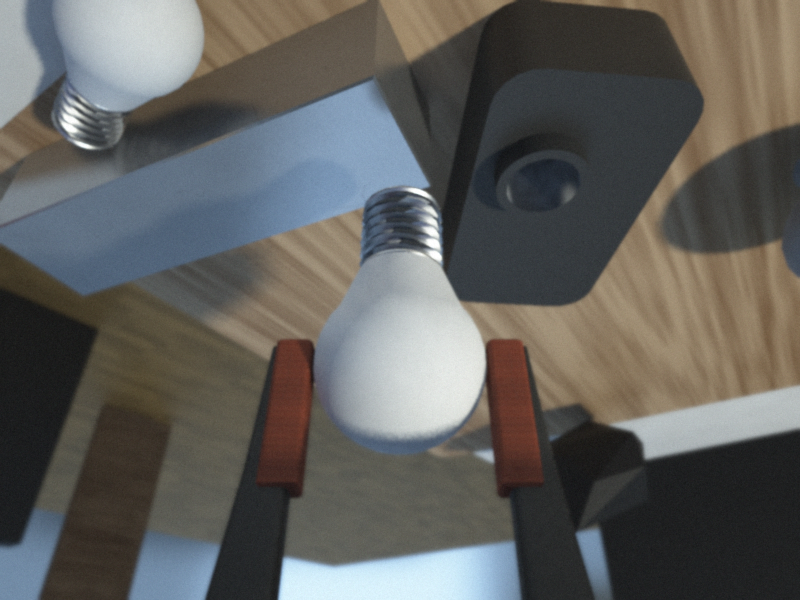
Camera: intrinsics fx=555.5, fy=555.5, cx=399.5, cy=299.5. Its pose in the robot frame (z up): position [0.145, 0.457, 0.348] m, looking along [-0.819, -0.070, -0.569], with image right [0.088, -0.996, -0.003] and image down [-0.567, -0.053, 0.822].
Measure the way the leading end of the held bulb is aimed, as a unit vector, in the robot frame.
[0.07, 0.00, -1.00]

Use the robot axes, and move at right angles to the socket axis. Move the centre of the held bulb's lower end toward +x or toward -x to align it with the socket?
-x

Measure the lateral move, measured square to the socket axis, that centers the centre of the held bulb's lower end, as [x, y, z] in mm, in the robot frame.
[-9.0, -36.7, 0.0]

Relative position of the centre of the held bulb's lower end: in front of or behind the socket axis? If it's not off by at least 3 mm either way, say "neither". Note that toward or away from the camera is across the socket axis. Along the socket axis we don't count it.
in front

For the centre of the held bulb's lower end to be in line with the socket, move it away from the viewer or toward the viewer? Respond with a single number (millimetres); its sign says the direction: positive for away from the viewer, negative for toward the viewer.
18.8

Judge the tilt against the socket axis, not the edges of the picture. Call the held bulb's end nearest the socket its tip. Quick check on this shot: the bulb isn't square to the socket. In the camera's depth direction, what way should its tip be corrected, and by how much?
Away from the camera, 4°

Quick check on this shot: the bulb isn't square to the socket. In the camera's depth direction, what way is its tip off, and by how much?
Toward the camera, 4°

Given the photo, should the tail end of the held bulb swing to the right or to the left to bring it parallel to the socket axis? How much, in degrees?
right, 1°

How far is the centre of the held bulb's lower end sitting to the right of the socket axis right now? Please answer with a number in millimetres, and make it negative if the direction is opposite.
-32.8
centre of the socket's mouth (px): [543, 186]
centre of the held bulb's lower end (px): [401, 210]
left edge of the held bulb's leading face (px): [367, 214]
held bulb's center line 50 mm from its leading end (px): [399, 440]
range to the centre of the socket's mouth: 14.8 cm
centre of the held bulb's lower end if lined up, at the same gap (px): [555, 247]
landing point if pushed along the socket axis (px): [402, 148]
